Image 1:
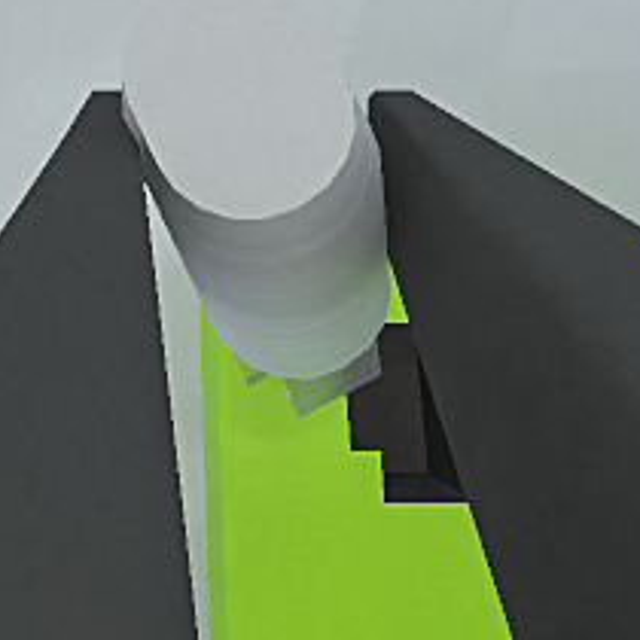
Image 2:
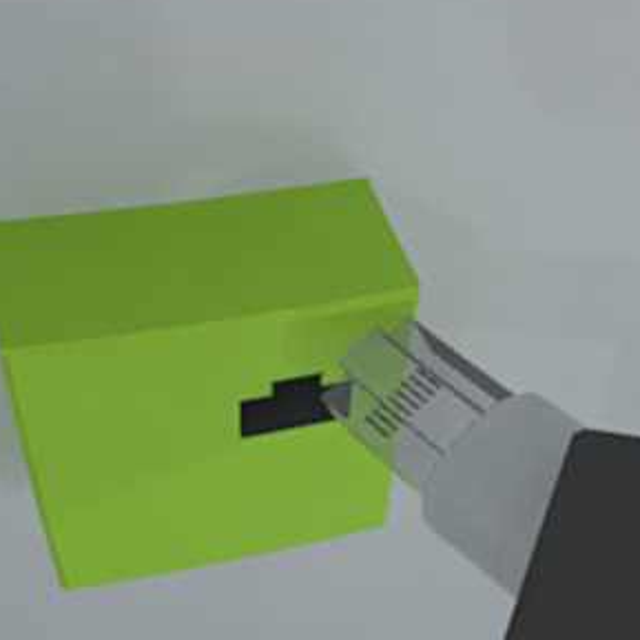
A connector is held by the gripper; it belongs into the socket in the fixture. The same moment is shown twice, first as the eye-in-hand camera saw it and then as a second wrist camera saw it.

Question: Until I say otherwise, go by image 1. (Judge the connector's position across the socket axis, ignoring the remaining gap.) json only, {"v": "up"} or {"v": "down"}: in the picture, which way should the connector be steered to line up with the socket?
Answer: {"v": "down"}
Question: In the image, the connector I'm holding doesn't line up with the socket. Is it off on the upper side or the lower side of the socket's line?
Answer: upper
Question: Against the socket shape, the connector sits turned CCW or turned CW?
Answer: CCW
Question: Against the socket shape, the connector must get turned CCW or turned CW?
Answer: CW
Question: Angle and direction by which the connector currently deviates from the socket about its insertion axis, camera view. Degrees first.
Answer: 24° counterclockwise
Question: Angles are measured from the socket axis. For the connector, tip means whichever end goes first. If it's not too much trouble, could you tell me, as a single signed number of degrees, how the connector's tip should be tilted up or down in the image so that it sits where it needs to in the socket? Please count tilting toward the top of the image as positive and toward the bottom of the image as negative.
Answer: +17°
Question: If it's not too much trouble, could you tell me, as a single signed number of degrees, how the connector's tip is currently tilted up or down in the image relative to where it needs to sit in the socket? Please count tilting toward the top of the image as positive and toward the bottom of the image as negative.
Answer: -17°
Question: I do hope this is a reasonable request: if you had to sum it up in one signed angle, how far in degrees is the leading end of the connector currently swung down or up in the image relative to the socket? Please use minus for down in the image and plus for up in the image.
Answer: -17°
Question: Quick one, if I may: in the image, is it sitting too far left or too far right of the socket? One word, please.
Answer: left
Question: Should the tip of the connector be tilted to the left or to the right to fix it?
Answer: The tip should be tilted to the left.
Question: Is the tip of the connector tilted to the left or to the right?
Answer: The tip is tilted to the right.
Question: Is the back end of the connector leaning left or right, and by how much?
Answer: Left, 12°
